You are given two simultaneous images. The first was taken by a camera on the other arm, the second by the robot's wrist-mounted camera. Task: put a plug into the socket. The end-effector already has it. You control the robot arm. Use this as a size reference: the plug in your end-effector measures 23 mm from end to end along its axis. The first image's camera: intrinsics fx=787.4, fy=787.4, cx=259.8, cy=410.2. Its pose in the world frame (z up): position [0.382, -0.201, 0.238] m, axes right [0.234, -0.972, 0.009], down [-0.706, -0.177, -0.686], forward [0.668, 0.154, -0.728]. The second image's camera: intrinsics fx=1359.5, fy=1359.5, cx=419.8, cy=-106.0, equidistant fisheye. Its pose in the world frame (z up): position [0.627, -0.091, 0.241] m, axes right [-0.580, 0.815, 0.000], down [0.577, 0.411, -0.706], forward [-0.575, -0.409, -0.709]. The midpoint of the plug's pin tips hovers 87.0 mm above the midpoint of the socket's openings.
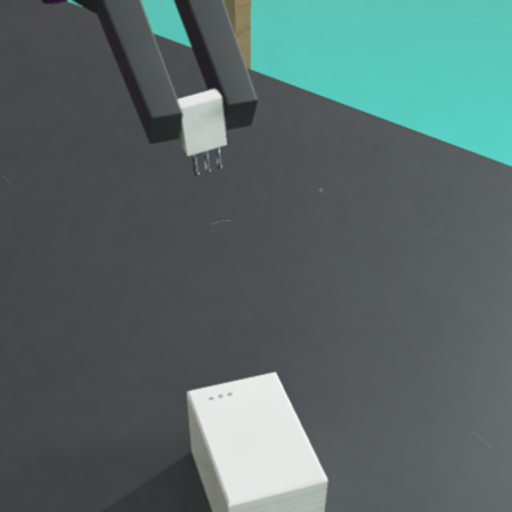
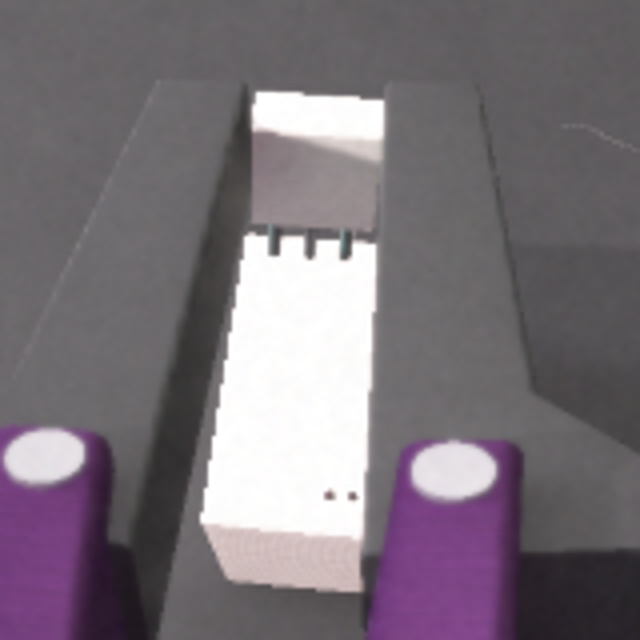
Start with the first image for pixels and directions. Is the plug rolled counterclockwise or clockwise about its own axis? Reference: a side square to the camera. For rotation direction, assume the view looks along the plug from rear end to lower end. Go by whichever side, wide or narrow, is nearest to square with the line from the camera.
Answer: counterclockwise

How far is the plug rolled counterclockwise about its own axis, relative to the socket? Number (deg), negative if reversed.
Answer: 4

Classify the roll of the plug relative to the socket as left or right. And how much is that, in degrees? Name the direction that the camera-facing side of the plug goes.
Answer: right, 4°

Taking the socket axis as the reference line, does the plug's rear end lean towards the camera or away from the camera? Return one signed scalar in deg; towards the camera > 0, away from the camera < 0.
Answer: 5

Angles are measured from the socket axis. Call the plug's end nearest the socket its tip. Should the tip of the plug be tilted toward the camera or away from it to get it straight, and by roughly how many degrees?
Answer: Toward the camera, 5°

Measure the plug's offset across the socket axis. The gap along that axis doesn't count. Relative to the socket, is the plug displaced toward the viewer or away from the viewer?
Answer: Away from the viewer

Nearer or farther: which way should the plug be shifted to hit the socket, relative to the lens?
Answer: Nearer

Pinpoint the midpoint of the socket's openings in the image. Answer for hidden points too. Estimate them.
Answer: x=220, y=396

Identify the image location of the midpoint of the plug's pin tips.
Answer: x=208, y=170

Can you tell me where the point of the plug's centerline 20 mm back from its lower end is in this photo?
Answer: x=199, y=106

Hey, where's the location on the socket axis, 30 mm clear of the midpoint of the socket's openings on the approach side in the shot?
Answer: x=217, y=333

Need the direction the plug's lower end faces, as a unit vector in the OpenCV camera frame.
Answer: [0.06, 0.61, 0.79]

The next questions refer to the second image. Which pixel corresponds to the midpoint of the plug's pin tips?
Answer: x=309, y=254

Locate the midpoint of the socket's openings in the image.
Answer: x=353, y=496

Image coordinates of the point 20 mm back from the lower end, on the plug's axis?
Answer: x=318, y=131

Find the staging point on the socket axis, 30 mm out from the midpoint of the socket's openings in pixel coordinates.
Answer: x=344, y=425

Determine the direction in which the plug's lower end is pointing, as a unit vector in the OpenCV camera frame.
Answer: [-0.10, 0.75, 0.66]

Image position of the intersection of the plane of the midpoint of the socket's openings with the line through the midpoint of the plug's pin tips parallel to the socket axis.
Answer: x=348, y=526

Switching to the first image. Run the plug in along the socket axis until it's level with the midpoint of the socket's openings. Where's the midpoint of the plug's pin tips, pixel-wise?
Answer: x=217, y=386

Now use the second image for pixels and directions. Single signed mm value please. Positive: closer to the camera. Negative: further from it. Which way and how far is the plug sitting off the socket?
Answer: 4.8

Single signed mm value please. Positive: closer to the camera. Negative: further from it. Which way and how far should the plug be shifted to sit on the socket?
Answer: -4.8
